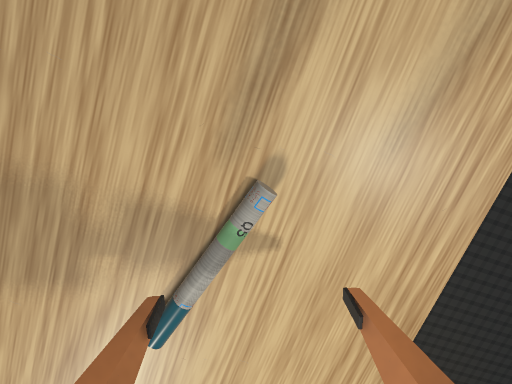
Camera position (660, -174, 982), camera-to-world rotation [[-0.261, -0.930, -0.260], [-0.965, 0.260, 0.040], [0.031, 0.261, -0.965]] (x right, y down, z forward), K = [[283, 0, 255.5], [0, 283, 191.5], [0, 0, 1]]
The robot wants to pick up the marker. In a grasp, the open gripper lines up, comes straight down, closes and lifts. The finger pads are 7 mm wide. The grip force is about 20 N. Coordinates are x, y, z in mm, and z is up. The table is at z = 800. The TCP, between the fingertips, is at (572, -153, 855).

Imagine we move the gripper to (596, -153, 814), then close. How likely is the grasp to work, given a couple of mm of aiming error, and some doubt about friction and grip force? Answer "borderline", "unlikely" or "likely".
unlikely

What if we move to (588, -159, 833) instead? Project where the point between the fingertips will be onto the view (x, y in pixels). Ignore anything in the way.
(255, 246)

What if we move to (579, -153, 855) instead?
(251, 283)

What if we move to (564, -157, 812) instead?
(260, 264)

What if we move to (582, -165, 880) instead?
(277, 306)

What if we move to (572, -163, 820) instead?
(267, 258)

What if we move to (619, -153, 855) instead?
(228, 213)
